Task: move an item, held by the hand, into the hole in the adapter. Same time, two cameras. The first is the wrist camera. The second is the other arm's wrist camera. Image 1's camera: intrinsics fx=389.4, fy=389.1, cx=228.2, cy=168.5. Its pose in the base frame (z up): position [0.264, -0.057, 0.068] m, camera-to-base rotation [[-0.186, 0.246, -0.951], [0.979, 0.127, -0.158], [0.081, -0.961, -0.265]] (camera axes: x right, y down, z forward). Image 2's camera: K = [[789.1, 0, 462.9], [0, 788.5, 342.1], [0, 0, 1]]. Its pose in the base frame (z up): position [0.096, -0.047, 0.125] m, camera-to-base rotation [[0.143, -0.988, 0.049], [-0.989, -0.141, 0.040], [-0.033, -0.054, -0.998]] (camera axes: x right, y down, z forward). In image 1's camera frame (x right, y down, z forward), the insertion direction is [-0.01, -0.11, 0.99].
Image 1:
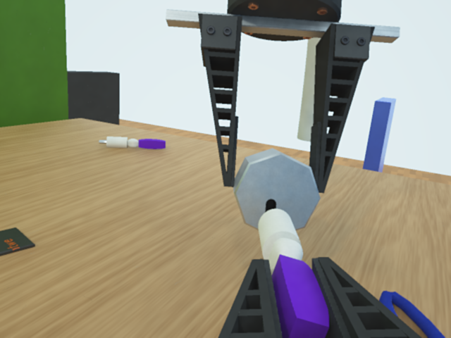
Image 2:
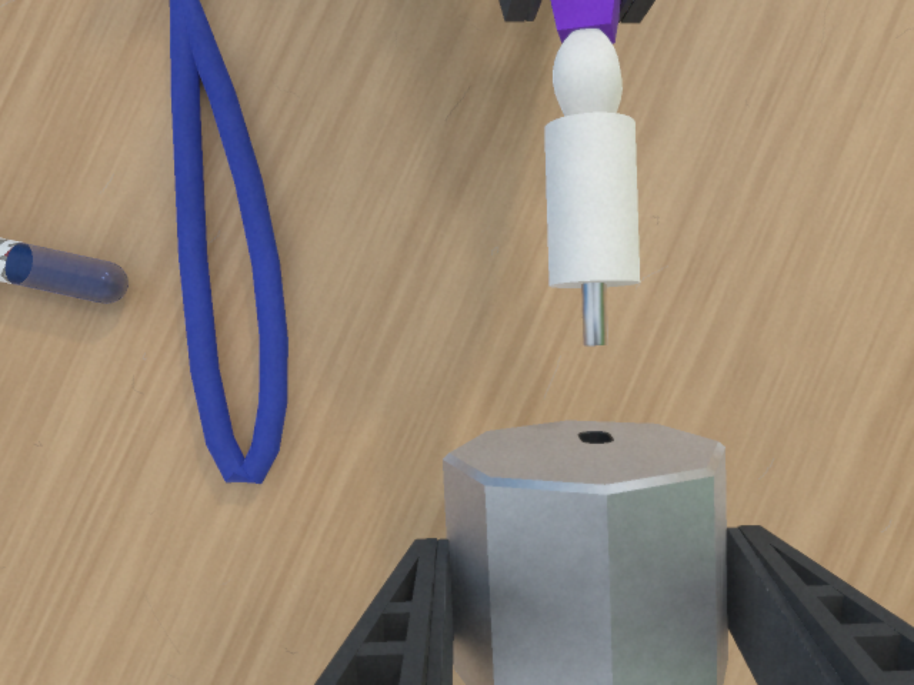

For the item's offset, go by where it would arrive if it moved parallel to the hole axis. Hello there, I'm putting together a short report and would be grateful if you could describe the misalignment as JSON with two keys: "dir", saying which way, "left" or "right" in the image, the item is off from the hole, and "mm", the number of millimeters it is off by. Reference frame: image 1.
{"dir": "left", "mm": 1}

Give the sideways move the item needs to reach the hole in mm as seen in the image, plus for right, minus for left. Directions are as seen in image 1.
+1 mm
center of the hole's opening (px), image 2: (595, 437)
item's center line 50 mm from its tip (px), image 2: (586, 20)
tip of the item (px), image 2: (596, 345)
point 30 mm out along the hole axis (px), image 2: (589, 240)

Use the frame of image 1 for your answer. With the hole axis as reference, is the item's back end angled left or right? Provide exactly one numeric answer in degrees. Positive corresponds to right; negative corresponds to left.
-1

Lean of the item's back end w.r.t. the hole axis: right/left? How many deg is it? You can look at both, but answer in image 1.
left, 1°
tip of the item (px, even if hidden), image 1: (272, 217)

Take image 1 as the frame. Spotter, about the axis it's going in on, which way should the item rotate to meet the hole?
Counterclockwise

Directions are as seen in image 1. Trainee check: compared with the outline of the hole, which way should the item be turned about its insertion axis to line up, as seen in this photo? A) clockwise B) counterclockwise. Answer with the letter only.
B
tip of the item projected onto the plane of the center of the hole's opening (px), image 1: (269, 210)

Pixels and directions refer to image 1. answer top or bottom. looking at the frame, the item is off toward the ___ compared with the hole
bottom
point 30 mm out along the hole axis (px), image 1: (279, 224)

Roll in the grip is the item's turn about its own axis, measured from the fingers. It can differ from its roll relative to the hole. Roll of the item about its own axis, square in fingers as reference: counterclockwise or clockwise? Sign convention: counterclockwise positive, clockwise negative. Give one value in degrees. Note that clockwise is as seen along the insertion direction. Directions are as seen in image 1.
-20
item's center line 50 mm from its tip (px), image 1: (288, 273)
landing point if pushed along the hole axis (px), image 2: (598, 435)
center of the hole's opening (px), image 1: (270, 208)

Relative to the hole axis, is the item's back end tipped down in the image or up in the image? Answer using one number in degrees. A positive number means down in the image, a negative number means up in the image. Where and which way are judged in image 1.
6

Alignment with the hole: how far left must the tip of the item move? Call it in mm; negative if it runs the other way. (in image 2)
1

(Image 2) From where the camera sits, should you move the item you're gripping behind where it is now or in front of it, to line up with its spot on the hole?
In front

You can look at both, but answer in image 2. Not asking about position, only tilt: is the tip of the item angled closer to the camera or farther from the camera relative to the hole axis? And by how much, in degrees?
closer, 6°

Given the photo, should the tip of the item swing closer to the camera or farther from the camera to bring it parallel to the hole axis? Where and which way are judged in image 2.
farther
